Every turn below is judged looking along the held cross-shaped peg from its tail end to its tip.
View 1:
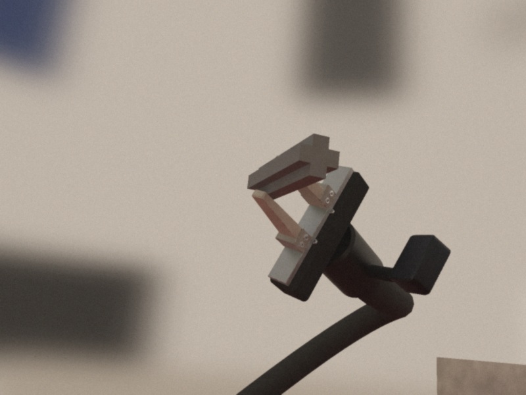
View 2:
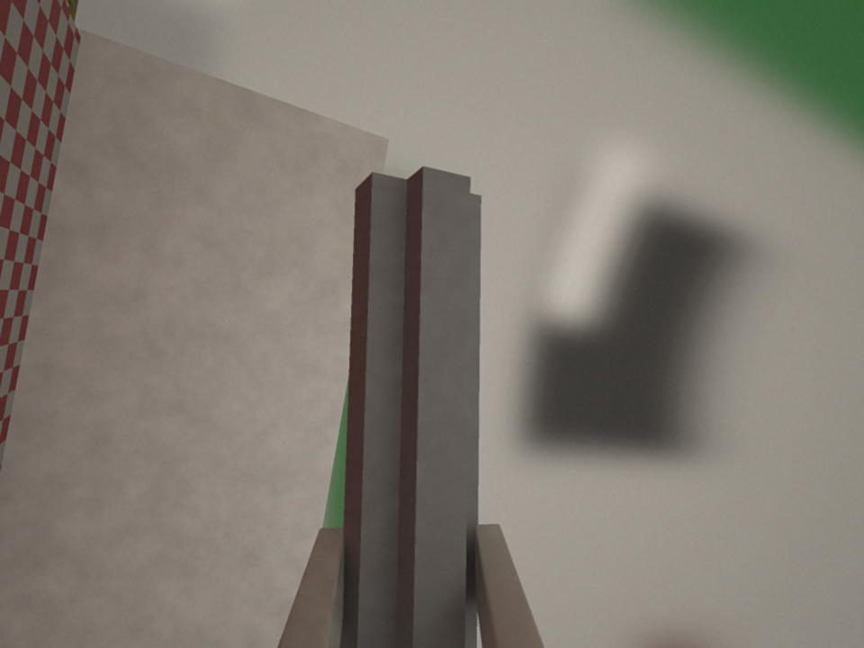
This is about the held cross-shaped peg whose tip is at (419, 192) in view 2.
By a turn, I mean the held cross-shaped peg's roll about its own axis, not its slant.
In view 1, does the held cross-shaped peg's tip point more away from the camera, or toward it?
toward
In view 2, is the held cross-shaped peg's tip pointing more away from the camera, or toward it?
away
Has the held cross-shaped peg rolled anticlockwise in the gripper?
no
